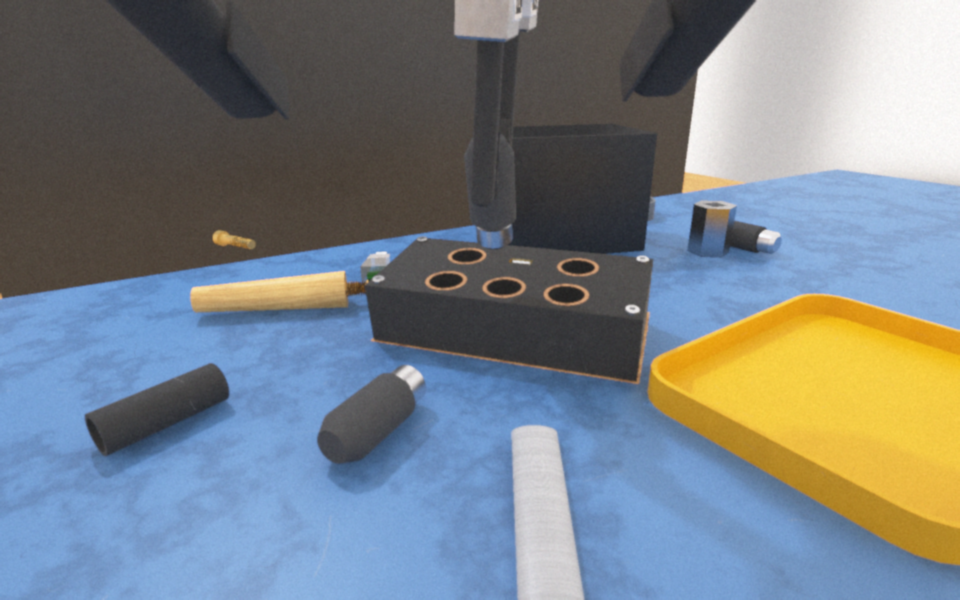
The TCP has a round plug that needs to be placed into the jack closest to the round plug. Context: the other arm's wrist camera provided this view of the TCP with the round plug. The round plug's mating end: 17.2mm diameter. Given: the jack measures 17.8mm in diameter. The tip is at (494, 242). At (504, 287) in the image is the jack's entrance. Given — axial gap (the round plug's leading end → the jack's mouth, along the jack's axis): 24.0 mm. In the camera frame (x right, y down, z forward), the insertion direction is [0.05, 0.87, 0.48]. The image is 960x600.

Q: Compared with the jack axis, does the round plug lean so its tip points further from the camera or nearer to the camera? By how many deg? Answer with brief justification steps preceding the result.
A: Tip at (494, 242)
20 mm back along its center line: (492, 206)
If it were straight, that would be at (493, 202)
The difference has a component of 2.6 px nearer to the camera
At about 0.72 px/mm, that's 2.6 / 0.72 = 3.6 mm
Its back end leans asin(3.6 / 20) = 10° that way, so its tip points further from the camera
Answer: further, 10°
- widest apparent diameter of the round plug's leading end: 25 px
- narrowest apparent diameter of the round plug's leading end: 14 px
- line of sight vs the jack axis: 62°
